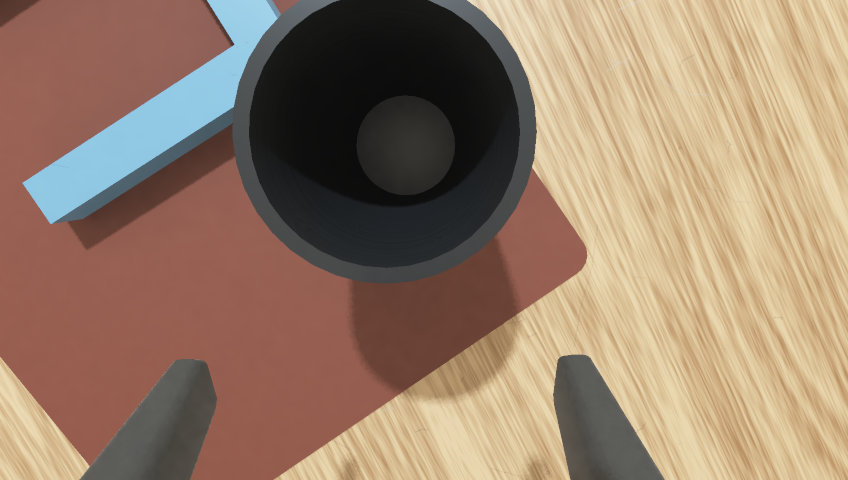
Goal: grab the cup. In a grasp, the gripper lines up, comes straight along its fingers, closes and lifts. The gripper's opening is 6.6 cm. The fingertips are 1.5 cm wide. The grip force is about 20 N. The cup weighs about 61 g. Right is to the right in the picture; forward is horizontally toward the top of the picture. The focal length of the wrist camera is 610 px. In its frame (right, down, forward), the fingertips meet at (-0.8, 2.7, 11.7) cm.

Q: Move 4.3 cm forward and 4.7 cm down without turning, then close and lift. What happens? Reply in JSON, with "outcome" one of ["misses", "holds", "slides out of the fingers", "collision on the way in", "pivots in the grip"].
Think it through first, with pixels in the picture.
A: Open fingertips: (270, 159) and (523, 155)
Their height above the table: 8.0 cm
Way in: clear.
The fingers overlap it by 3.7 cm from their tips.
Width at the pads: 5.8 cm
Once gripped, the pads press on it about 10° from head-on.
Weight: about 61 g
Center of mass: (398, 141)
The pads can hold that.
Answer: {"outcome": "holds"}
